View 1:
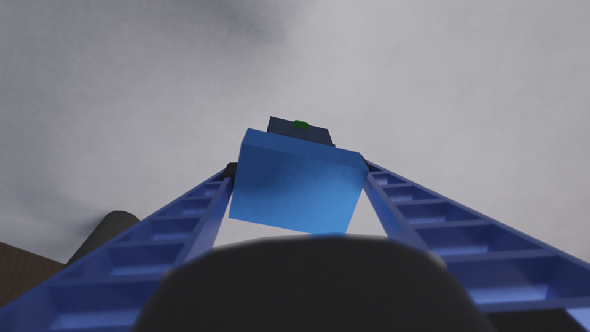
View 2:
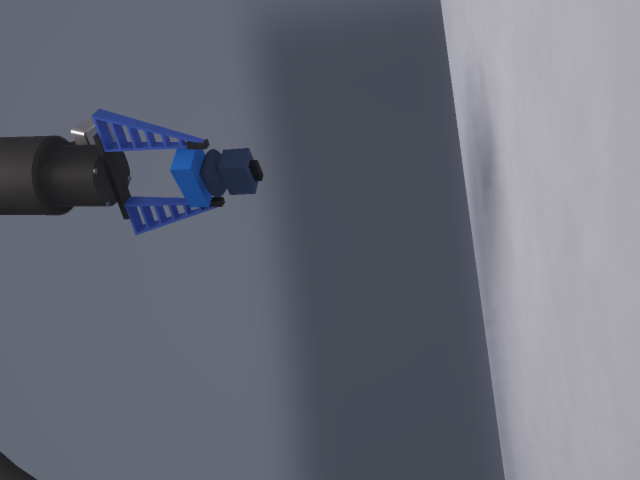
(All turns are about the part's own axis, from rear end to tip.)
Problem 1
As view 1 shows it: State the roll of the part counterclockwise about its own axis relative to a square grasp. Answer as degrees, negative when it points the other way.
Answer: -17
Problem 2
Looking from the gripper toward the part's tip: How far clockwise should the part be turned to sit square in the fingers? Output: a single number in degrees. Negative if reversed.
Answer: -17
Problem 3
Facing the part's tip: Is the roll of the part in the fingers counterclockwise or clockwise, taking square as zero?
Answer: Counterclockwise
